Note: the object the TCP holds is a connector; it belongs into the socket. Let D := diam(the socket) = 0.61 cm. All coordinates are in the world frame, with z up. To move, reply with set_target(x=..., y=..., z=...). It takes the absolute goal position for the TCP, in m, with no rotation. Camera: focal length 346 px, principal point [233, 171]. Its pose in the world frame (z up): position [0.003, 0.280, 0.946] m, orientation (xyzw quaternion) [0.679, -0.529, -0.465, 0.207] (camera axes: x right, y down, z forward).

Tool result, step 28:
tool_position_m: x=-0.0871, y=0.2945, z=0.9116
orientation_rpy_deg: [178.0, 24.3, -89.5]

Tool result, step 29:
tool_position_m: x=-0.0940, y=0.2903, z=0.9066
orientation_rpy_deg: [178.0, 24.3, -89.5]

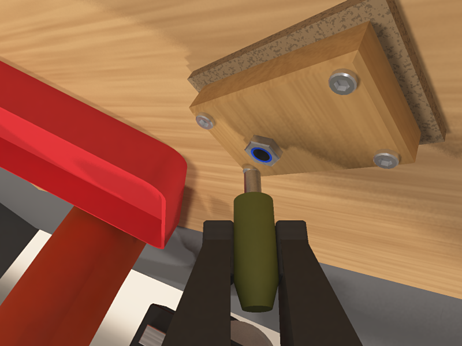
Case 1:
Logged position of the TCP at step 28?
x=-0.0871, y=0.2945, z=0.9116
